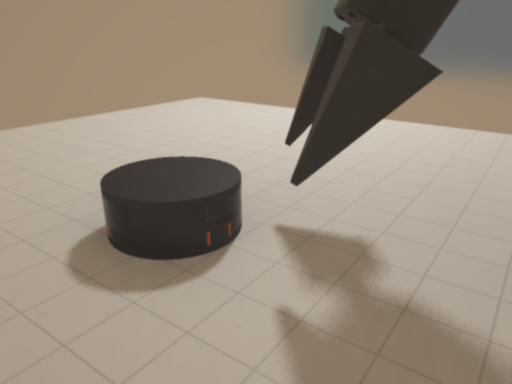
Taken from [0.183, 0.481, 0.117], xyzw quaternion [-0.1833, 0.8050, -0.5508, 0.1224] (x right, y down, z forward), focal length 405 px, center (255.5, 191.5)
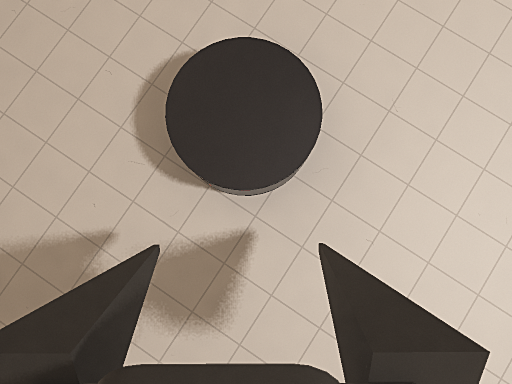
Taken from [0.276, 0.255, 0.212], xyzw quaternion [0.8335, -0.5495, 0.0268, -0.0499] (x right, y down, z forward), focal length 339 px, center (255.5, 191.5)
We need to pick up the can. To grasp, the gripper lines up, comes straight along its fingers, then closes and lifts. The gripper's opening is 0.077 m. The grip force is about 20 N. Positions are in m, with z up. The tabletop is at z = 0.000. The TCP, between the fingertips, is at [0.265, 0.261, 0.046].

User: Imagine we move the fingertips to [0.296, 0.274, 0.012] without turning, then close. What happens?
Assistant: A finger catches its edge, and pushes it aside.
